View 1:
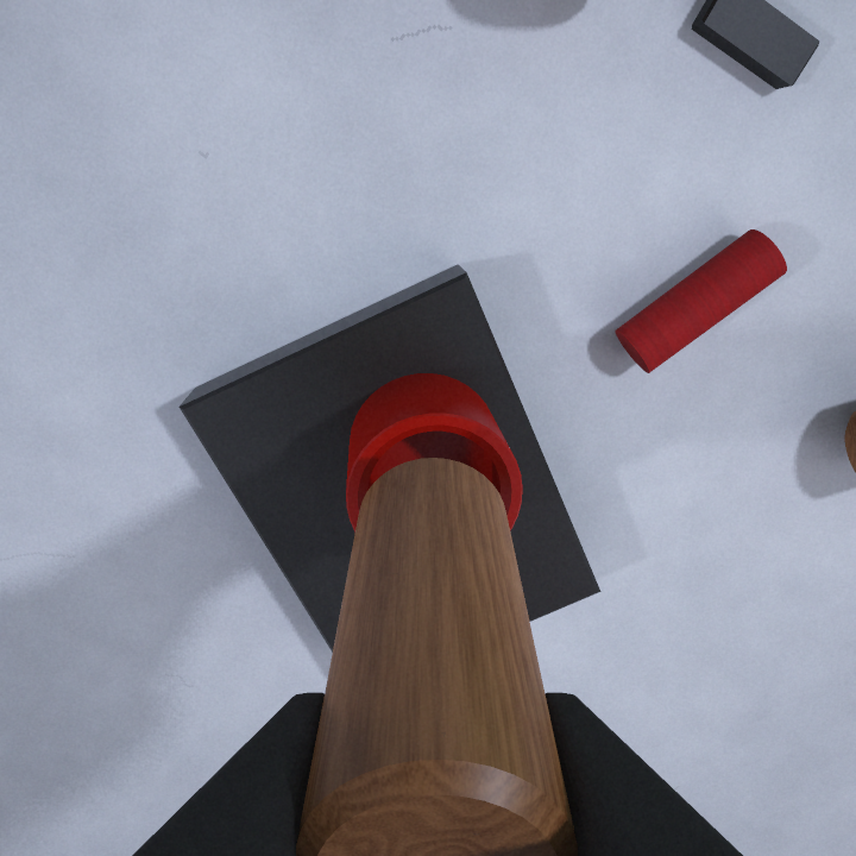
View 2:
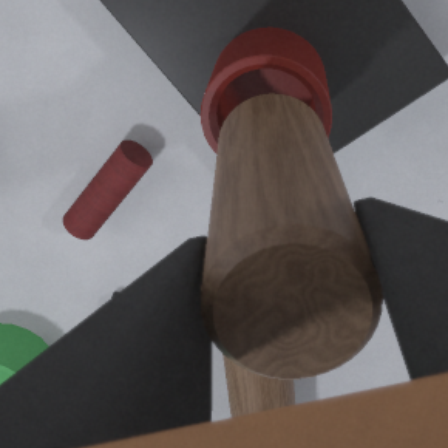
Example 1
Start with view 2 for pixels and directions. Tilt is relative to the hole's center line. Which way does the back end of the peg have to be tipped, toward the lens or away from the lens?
Away from the lens

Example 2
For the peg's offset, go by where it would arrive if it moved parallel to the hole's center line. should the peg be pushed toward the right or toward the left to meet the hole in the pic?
toward the left

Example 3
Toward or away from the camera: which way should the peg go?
Toward the camera

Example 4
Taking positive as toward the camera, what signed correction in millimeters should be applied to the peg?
+1.1 mm

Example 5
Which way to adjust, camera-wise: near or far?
Near.

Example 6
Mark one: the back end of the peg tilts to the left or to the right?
right

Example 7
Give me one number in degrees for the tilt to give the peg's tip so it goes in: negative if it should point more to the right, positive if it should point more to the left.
-4°

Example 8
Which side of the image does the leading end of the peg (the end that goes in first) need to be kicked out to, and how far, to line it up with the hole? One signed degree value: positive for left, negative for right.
-4°
